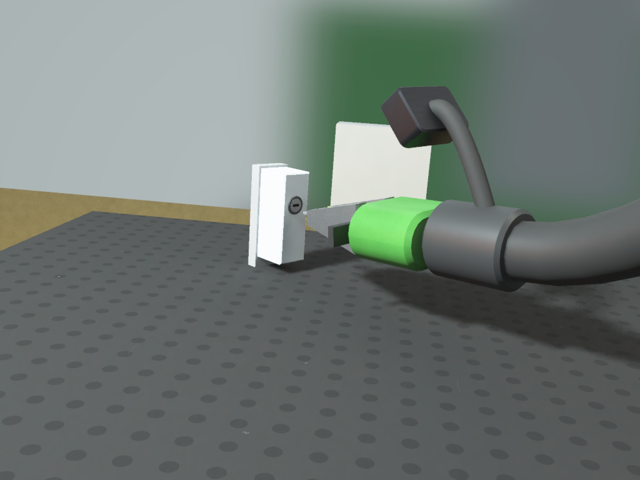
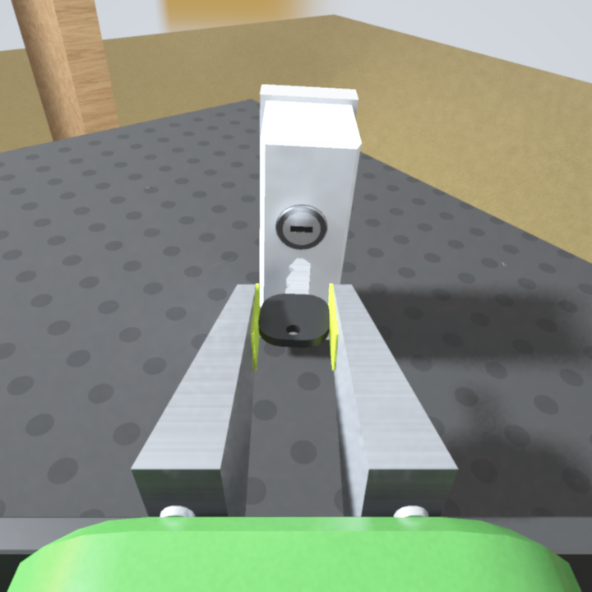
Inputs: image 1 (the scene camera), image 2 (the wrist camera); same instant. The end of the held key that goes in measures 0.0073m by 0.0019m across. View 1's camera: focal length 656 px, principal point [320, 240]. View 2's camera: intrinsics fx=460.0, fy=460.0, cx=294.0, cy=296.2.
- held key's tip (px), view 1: [304, 212]
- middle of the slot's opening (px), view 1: [295, 205]
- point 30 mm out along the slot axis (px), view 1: [317, 211]
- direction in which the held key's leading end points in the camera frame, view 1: [-0.64, -0.18, 0.74]
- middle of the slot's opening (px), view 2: [301, 229]
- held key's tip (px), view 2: [299, 260]
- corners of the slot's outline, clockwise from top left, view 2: [290, 225], [313, 226], [312, 232], [290, 231]
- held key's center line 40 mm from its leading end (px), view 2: [292, 342]
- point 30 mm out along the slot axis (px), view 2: [302, 282]
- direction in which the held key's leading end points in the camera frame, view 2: [0.06, -0.61, 0.79]
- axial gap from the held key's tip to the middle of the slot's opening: 12.6 mm
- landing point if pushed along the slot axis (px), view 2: [299, 239]
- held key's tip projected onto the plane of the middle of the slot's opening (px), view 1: [295, 210]
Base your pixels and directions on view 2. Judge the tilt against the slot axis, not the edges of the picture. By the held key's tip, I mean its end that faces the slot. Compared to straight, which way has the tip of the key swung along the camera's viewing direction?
Away from the camera
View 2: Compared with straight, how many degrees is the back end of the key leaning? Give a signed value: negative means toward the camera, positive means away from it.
-3°
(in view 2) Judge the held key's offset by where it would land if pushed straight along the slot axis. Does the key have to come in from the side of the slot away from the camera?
Yes
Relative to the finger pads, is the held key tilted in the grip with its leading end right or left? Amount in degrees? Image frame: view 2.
right, 3 degrees
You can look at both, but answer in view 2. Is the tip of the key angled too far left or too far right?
Too far right
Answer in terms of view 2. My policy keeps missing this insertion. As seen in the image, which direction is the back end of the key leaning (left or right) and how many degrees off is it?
Left, 3 degrees
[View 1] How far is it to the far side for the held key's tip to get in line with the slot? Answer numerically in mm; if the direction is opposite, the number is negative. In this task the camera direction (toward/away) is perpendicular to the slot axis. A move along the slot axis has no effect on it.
-0.9
